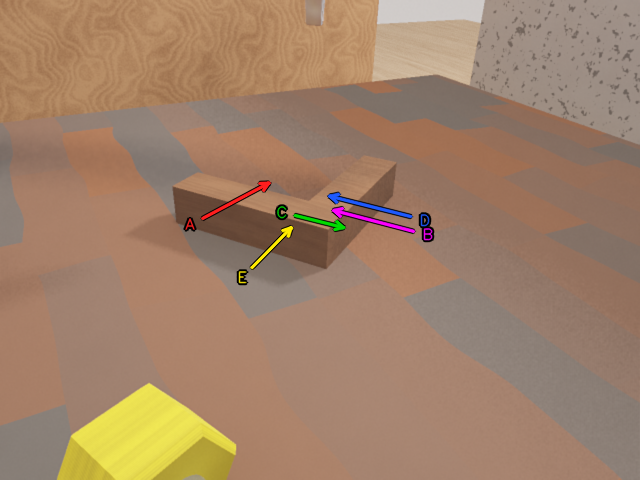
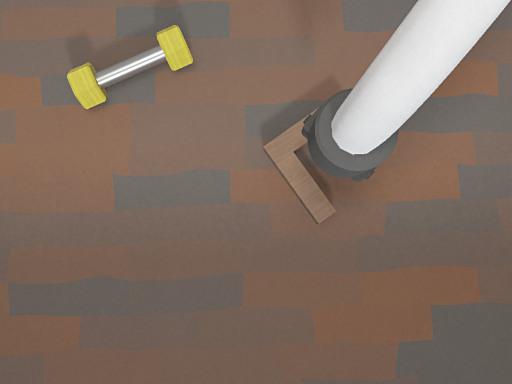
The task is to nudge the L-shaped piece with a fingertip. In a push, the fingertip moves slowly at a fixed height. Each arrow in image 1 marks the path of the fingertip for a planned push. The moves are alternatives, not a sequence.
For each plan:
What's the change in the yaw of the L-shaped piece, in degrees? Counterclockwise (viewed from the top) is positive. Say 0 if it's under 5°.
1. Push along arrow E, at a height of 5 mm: 0
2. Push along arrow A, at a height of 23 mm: -28
